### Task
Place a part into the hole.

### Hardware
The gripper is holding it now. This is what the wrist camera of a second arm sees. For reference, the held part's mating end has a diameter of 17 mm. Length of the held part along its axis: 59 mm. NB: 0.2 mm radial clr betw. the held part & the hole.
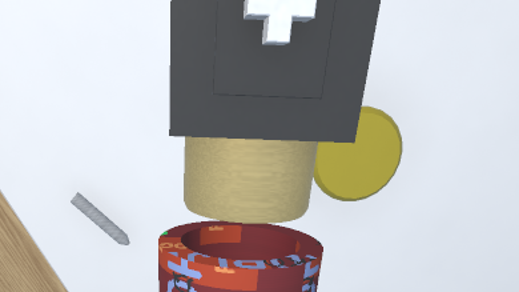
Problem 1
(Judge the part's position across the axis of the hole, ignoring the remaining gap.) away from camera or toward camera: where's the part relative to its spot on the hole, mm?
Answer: toward camera, 1.8 mm
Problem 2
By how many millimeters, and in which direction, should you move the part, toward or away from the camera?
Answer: 1.8 mm away from the camera
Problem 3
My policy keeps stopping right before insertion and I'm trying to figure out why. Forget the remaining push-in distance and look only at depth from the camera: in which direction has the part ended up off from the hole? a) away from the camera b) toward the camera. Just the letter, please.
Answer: b
